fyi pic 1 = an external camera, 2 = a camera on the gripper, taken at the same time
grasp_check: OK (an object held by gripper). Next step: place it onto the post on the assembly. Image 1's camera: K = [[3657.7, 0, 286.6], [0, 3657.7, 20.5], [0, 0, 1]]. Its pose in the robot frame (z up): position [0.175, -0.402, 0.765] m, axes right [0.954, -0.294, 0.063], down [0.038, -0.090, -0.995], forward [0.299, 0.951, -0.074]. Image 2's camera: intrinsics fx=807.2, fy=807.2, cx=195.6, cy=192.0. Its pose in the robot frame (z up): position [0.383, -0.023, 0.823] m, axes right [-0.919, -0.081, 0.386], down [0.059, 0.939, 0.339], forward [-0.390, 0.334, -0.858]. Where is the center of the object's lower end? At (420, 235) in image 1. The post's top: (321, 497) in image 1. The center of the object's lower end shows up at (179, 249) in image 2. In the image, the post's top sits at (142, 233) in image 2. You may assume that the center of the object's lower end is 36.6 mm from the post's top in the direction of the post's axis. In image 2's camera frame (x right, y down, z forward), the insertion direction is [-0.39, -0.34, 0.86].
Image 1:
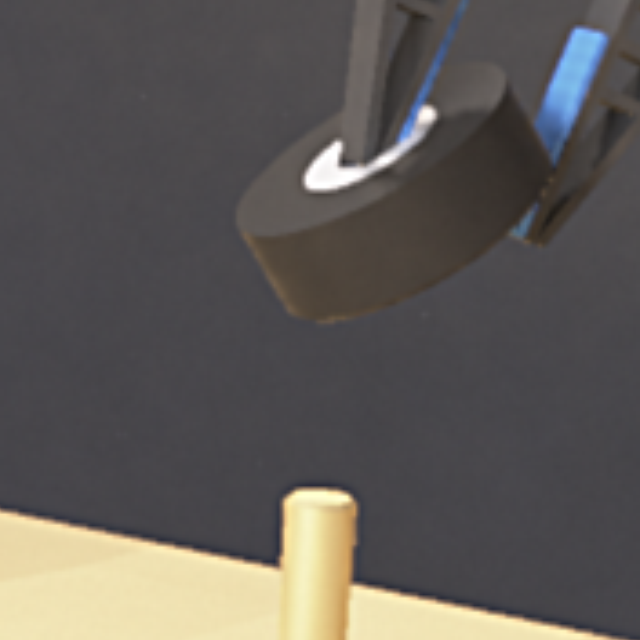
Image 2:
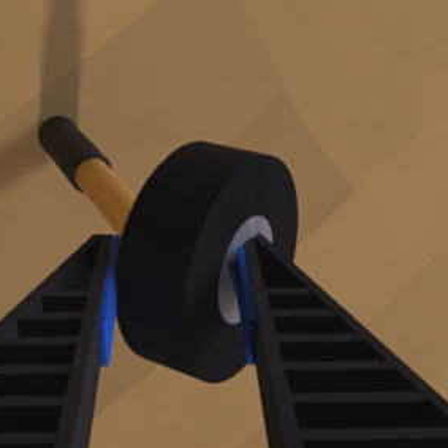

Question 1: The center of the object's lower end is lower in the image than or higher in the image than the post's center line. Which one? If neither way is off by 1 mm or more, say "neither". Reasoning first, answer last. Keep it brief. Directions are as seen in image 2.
Leading end at (179, 249), post at (142, 233)
Gap along the axis ≈ 36.6 mm
Pushed straight on, it lands at (116, 181)
Its miss has a component of 55.6 px up in the image
Scale that way ≈ 4.24 px/mm
Offset = 55.6 / 4.24 = 13.1 mm
=> Higher
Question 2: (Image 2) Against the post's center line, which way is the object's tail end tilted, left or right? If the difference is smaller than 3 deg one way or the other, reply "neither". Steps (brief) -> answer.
Leading end at (179, 249)
10 mm back along its center line: (228, 264)
If it were straight, that would be at (201, 274)
The difference has a component of 32.1 px right
At about 5.6 px/mm, that's 32.1 / 5.6 = 5.7 mm
Its tail end leans asin(5.7 / 10) = 35° that way, so its leading end points left
=> Right
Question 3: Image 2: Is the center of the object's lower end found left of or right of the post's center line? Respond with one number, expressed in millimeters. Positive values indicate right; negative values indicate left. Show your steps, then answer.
Leading end at (179, 249), post at (142, 233)
Gap along the axis ≈ 36.6 mm
Pushed straight on, it lands at (116, 181)
Its miss has a component of 25.0 px left
Scale that way ≈ 4.42 px/mm
Offset = 25.0 / 4.42 = 5.7 mm
=> -5.7
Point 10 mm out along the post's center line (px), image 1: (326, 421)
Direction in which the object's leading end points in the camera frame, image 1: [0.48, 0.83, 0.27]
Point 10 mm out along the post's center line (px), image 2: (158, 251)
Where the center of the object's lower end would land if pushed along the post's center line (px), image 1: (401, 518)
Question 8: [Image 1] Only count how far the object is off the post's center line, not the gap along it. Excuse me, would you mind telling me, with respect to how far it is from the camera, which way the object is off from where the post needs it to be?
Too near the camera
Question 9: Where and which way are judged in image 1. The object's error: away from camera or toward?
Toward the camera.
